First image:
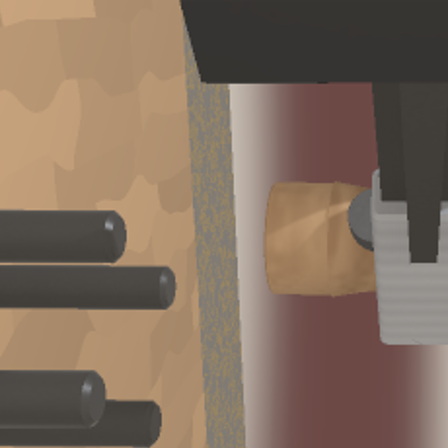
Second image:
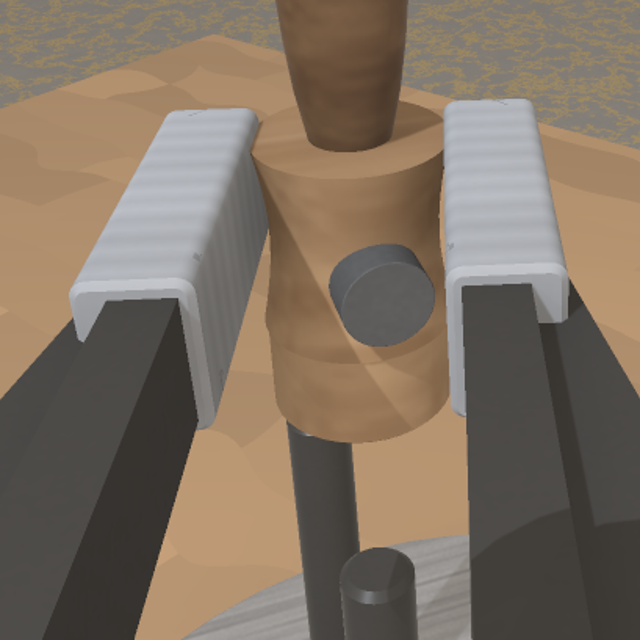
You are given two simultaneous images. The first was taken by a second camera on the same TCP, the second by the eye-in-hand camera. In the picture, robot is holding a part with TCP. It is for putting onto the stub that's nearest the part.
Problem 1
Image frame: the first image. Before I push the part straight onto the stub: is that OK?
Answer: Yes. It's lined up and straight, so push it straight on.
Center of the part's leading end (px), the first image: [274, 238]
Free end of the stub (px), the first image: [119, 237]
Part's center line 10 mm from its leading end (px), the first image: [341, 239]
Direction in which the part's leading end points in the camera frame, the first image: [-1.00, -0.02, 0.01]
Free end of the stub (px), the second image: [377, 568]
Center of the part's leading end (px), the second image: [364, 388]
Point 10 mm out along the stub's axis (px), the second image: [371, 494]
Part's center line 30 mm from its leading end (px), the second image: [347, 96]
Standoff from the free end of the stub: 23.1 mm
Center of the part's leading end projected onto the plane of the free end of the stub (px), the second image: [376, 568]
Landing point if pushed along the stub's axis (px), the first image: [119, 236]

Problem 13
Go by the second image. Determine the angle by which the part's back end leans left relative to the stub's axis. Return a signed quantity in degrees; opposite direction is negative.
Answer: -1

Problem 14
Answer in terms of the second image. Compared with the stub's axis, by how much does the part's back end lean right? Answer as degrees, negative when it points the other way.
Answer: 1
